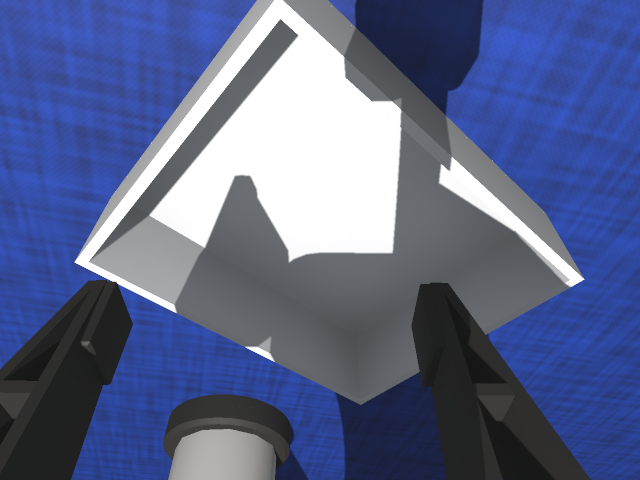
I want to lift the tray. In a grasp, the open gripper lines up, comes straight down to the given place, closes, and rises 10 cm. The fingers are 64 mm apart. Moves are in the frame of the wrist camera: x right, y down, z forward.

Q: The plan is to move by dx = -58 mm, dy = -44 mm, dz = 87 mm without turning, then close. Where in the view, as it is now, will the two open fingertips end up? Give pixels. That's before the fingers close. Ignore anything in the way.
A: (70, 166) and (228, 167)

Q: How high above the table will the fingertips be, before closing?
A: 12 mm

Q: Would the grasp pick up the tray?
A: Yes.

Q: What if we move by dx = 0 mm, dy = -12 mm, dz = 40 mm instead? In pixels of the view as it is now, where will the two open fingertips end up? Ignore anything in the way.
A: (179, 247) and (389, 248)
